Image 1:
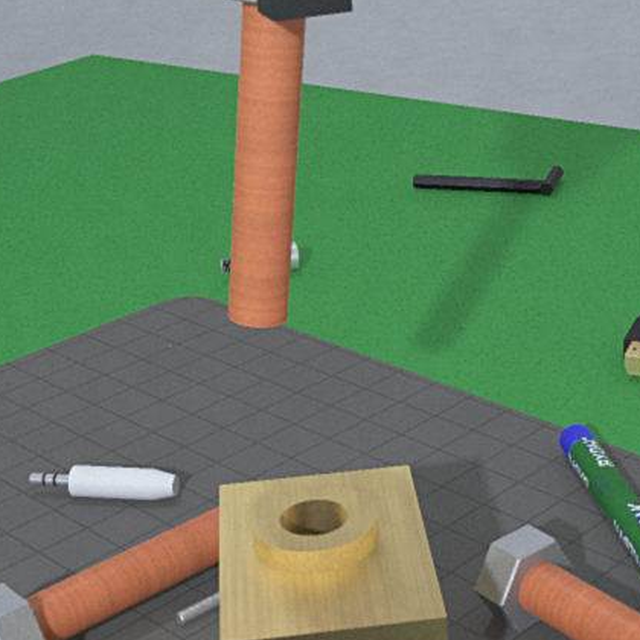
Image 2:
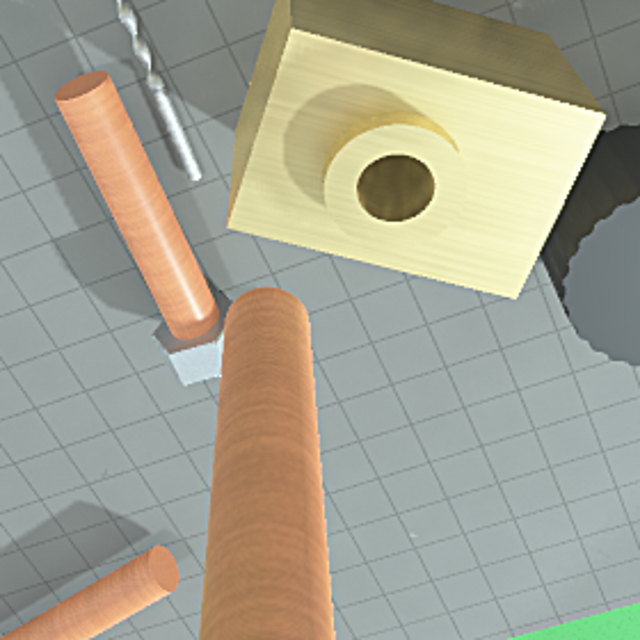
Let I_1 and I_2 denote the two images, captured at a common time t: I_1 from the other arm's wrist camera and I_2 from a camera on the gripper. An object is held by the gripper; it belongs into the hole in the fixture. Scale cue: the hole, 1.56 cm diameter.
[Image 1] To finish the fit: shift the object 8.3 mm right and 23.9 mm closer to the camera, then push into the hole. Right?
Not yet. Tilt the object's back end 8° left and 2° closer to the camera, pivoting on its tip. Then make that move, and slide it straight in.
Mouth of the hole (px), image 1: (314, 517)
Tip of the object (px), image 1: (258, 316)
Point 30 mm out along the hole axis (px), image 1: (303, 398)
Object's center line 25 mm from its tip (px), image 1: (263, 211)
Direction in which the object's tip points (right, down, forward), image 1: [-0.10, 0.93, 0.36]
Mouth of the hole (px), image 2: (395, 188)
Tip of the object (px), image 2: (267, 324)
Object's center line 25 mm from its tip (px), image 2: (266, 421)
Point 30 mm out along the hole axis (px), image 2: (416, 280)
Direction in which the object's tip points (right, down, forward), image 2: [-0.01, -0.28, 0.96]
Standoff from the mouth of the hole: 40.2 mm
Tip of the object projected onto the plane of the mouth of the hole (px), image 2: (268, 193)
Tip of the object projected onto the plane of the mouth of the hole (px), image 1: (273, 469)
